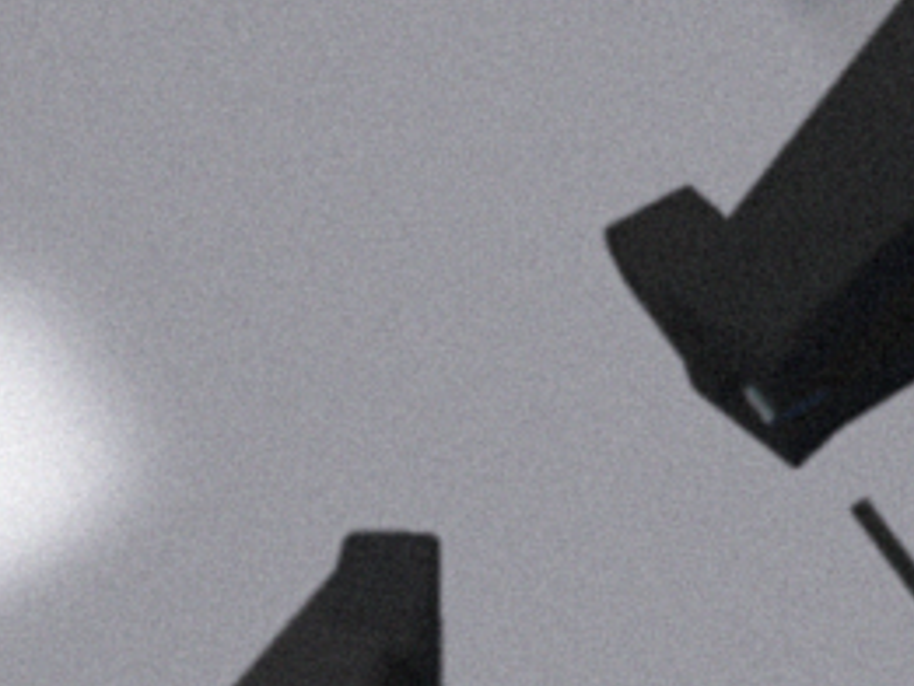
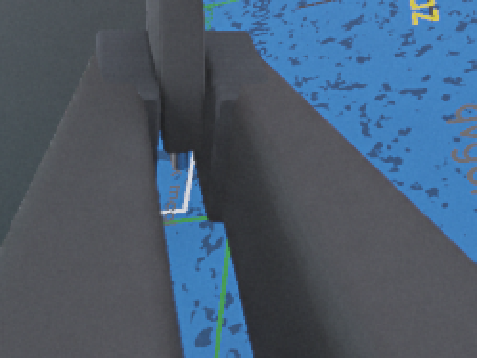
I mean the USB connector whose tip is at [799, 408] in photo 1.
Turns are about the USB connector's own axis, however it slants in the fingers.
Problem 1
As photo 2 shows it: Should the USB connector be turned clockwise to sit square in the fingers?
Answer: Yes

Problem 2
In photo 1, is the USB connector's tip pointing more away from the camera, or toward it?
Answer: Toward

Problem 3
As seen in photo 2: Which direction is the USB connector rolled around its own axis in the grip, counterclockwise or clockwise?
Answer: Counterclockwise

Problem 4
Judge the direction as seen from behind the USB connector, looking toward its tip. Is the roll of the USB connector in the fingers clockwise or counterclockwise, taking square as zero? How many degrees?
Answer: Counterclockwise, 4.3°
